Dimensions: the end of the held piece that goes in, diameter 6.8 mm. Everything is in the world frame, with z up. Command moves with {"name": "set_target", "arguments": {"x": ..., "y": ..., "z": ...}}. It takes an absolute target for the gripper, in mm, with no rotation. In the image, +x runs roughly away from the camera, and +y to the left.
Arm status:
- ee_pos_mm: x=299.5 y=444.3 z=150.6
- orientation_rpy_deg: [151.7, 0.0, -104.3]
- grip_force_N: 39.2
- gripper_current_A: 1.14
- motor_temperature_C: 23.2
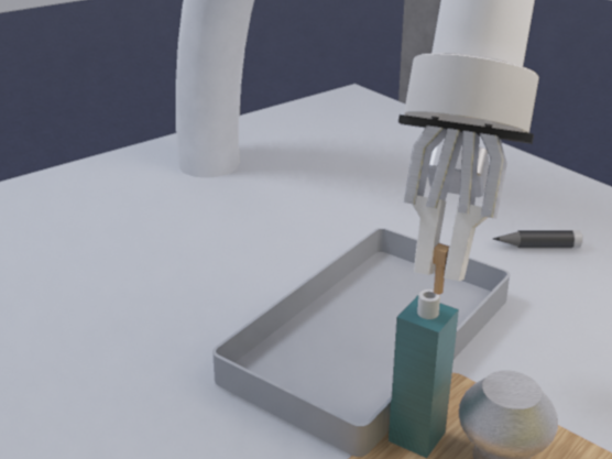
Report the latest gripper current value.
1.14 A
